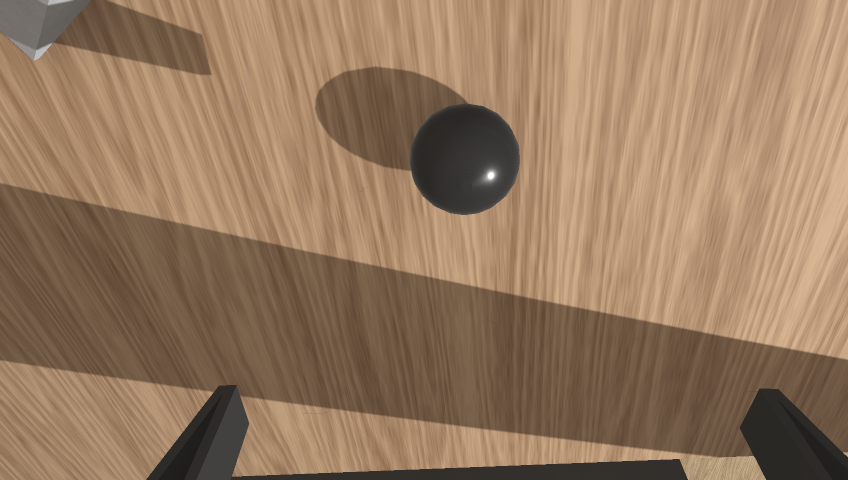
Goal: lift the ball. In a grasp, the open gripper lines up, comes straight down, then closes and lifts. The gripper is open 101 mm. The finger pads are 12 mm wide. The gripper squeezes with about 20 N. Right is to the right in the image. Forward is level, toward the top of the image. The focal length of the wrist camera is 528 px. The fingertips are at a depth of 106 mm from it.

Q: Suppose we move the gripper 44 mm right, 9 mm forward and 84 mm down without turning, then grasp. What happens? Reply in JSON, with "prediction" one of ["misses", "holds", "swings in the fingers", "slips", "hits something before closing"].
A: {"prediction": "hits something before closing"}

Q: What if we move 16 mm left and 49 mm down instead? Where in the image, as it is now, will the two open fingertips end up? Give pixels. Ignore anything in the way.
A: (239, 260) and (604, 260)

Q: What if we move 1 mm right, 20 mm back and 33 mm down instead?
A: (297, 353) and (666, 355)

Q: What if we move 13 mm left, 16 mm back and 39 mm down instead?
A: (249, 327) and (612, 328)
